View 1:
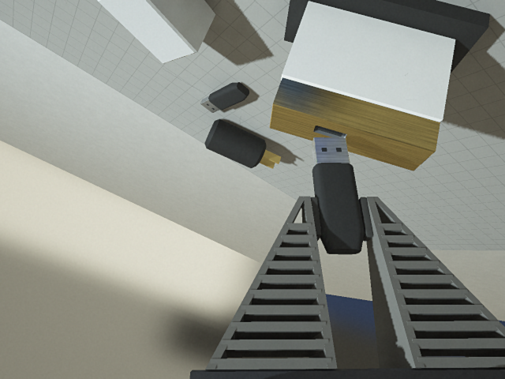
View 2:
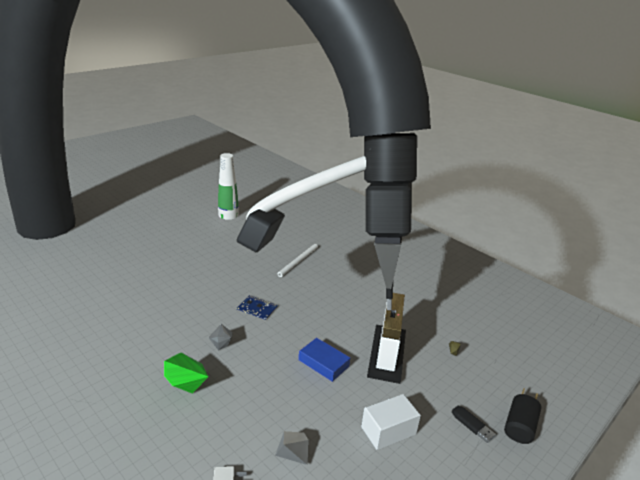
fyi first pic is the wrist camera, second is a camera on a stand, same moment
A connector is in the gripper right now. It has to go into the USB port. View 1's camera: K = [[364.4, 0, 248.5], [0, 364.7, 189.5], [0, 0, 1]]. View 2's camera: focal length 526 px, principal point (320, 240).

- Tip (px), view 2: (389, 308)
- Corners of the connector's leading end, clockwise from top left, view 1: (313, 136), (345, 137), (342, 144), (311, 144)
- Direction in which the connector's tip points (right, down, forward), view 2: [0.02, 0.98, 0.20]
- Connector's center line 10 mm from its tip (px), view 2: (389, 299)
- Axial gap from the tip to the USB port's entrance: 6.3 mm
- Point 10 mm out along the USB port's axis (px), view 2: (394, 306)
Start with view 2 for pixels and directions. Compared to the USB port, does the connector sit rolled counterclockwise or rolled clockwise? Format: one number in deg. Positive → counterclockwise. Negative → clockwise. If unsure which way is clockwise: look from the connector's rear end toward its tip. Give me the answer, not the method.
1.1
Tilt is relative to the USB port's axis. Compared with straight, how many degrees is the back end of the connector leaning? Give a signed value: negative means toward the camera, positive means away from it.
+18.4°
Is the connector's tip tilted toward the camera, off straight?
Yes.
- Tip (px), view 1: (328, 140)
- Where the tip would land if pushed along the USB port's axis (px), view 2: (388, 313)
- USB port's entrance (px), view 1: (329, 133)
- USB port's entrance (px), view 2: (393, 313)
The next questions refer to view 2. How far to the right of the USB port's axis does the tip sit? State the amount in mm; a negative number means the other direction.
-4.6
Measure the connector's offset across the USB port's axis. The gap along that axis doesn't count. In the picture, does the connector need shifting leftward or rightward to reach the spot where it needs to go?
It needs shifting rightward.
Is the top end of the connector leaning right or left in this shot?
Left.
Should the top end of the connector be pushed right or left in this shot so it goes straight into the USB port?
Right.
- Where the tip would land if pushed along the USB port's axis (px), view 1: (332, 126)
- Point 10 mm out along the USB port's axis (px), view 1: (323, 154)
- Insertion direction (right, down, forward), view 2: [-0.06, 0.86, 0.51]
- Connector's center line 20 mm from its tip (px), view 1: (334, 187)
